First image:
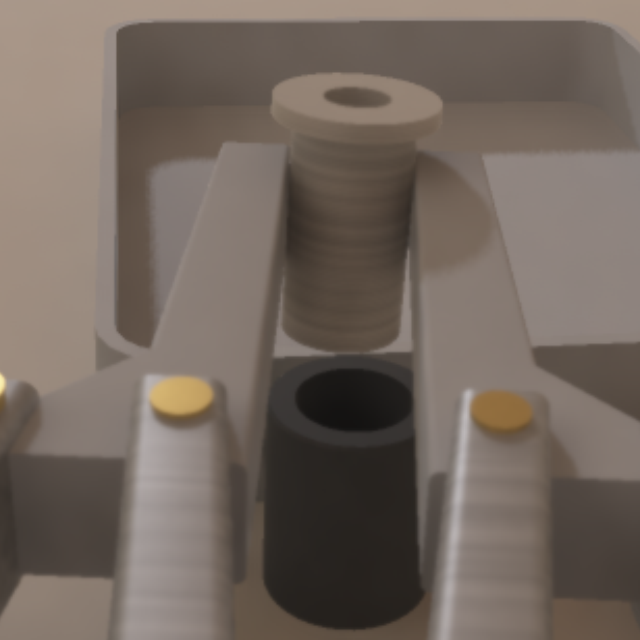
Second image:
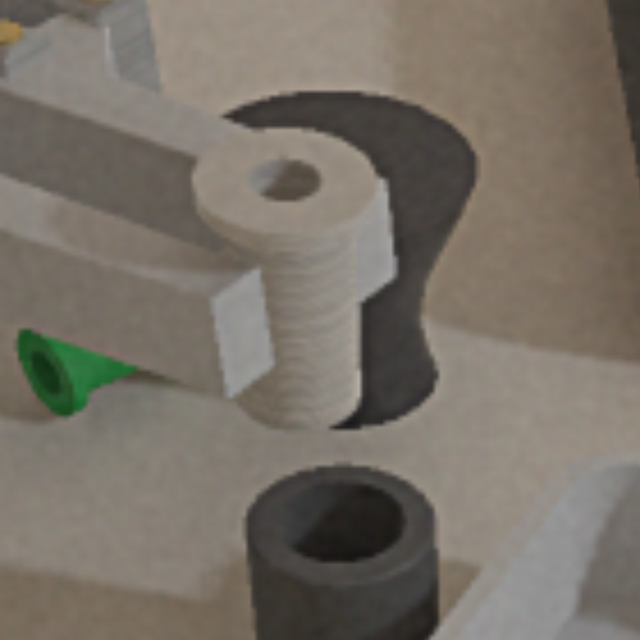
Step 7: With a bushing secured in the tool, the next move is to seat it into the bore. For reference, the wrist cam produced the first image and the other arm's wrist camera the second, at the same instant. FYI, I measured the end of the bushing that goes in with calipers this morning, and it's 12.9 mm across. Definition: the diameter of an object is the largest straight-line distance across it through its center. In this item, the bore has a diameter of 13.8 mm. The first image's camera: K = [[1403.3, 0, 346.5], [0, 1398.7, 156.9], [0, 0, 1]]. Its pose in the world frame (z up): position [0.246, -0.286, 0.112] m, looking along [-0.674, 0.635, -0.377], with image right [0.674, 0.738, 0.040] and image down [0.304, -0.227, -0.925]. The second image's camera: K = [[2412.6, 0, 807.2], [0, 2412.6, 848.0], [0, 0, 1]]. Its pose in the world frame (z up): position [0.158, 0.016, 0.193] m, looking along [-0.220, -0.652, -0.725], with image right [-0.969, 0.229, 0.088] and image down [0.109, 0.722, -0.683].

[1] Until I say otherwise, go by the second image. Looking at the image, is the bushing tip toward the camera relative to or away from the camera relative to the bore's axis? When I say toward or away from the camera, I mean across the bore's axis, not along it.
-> away
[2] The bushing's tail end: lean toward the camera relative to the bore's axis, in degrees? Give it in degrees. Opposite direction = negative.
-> +3
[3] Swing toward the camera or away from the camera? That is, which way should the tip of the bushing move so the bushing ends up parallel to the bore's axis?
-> toward
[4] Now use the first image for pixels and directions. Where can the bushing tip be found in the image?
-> (340, 325)
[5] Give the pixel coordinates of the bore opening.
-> (354, 399)
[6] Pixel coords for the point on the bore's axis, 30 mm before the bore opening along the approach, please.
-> (365, 159)
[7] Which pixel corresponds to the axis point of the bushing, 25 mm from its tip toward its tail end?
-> (357, 105)
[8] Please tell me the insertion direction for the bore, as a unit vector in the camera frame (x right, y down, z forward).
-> [-0.04, 0.93, 0.38]
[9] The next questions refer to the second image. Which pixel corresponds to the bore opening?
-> (340, 521)
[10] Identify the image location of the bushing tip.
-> (297, 391)
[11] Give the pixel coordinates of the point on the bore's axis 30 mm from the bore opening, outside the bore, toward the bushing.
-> (325, 282)
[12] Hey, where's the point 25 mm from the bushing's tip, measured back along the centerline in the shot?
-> (285, 187)
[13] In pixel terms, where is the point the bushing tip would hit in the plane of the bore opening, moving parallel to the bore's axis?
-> (305, 490)
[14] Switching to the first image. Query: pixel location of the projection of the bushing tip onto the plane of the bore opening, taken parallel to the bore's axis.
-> (336, 428)
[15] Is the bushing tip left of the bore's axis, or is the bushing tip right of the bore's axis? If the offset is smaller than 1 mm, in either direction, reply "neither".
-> left
